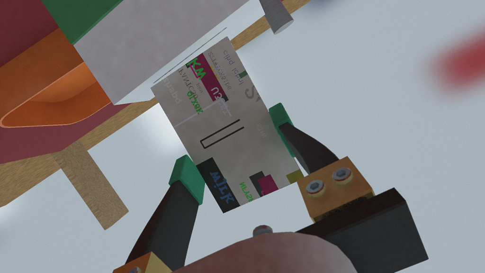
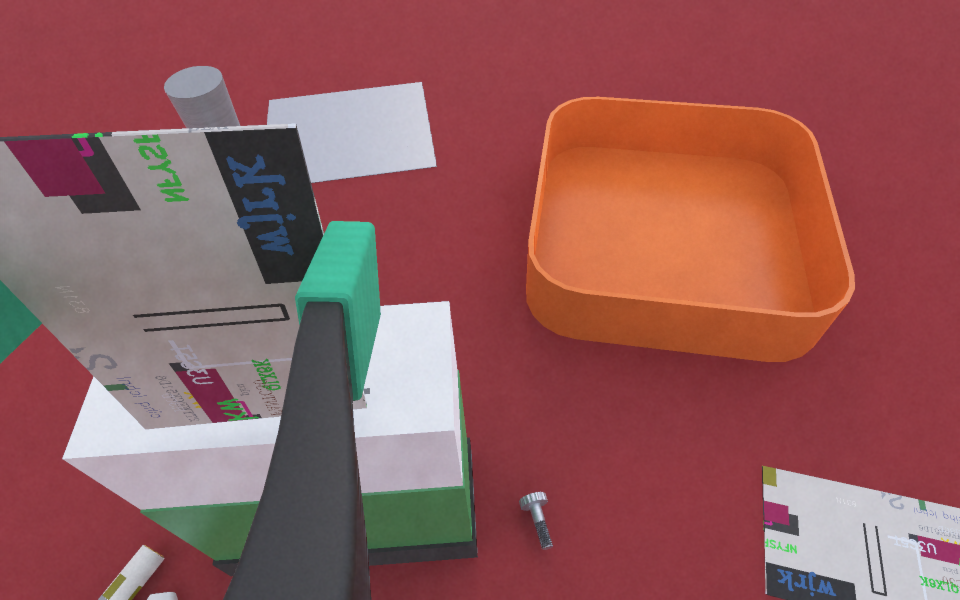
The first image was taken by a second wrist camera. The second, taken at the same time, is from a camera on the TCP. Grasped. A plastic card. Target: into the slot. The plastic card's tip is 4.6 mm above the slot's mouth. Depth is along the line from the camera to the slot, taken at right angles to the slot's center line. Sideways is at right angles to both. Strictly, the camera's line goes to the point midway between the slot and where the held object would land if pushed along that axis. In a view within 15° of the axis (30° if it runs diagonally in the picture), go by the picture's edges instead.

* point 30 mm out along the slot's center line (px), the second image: [224, 335]
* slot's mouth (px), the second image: [266, 398]
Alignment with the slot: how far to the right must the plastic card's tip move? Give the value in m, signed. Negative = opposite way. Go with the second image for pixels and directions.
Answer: +0.004
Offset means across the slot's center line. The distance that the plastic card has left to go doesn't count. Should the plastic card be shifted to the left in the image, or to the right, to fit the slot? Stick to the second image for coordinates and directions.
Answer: It should be shifted to the right.
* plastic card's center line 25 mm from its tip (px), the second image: [228, 366]
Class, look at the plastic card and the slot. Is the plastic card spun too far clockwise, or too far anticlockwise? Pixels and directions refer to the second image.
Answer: anticlockwise
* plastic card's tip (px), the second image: [258, 417]
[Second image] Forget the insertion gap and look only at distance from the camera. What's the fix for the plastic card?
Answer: Move it away from the camera.
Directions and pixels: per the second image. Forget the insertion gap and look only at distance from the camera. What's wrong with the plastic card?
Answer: Too close to the camera.
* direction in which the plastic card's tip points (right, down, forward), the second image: [-0.04, 0.61, 0.80]
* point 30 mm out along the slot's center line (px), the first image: [216, 100]
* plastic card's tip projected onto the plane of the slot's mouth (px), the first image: [182, 56]
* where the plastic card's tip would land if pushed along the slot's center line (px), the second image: [264, 425]
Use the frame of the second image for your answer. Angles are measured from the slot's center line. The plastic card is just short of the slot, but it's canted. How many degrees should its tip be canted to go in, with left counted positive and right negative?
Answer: -3°
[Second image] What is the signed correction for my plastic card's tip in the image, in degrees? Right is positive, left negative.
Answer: 3°
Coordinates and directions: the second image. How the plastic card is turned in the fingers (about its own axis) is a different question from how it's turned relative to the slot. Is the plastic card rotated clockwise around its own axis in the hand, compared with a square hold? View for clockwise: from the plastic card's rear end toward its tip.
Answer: no
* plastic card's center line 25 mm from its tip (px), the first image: [209, 103]
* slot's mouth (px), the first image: [188, 56]
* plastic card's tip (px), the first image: [186, 63]
